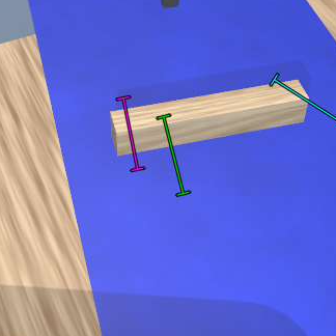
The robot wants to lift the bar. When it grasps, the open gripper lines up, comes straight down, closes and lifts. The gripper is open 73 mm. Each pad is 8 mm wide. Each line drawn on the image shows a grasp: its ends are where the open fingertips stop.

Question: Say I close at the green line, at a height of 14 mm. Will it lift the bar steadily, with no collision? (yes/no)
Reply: no
